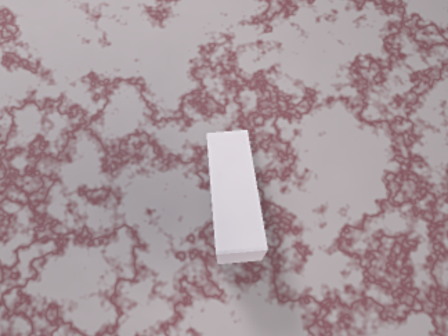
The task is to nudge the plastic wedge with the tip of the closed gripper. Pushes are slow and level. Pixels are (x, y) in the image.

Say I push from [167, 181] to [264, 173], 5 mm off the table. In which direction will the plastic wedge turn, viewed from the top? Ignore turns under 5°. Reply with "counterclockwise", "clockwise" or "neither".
clockwise
